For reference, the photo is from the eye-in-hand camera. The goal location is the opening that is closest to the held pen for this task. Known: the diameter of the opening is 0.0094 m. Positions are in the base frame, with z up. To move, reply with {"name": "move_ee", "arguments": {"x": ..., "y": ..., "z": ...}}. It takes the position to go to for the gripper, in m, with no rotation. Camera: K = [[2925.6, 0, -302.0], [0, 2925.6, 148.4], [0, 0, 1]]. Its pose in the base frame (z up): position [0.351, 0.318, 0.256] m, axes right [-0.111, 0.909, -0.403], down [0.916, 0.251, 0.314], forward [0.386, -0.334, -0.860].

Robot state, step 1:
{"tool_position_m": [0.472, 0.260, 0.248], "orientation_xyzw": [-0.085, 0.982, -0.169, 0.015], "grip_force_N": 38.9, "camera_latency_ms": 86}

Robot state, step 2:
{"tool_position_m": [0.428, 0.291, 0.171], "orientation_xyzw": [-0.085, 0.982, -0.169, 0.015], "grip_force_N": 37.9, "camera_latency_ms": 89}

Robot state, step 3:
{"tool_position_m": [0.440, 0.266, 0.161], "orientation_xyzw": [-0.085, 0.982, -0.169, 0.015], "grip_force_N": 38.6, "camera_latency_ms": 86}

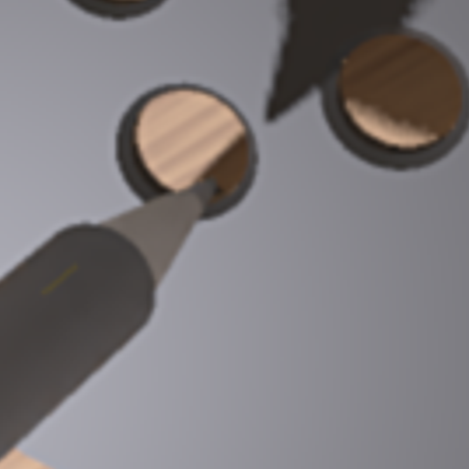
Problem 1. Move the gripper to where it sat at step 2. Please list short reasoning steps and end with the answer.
Now at [0.440, 0.266, 0.161]
Move by [-0.012, 0.025, 0.010]
x: 0.440 - 0.012 = 0.428
y: 0.266 + 0.025 = 0.291
z: 0.161 + 0.010 = 0.171
Final answer: {"name": "move_ee", "arguments": {"x": 0.428, "y": 0.291, "z": 0.171}}
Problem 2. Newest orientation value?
[-0.085, 0.982, -0.169, 0.015]
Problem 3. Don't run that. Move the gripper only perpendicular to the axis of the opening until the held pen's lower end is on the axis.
{"name": "move_ee", "arguments": {"x": 0.441, "y": 0.262, "z": 0.161}}
